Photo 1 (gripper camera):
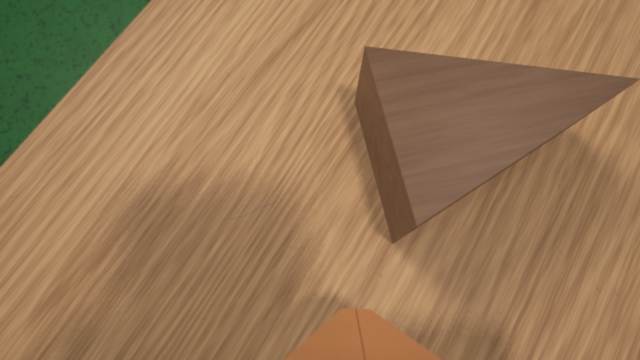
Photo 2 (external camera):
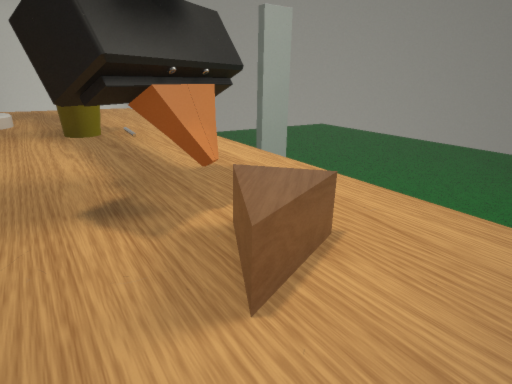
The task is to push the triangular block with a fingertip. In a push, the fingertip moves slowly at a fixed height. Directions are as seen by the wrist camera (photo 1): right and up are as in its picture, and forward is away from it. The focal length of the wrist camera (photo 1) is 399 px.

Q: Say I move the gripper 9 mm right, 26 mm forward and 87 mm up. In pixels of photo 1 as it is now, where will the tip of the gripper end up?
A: (375, 35)

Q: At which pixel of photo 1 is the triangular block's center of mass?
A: (455, 136)

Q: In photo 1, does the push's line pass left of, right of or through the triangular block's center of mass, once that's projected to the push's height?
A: Left of it

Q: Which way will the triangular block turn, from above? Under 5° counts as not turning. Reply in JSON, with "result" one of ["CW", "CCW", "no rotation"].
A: {"result": "CW"}
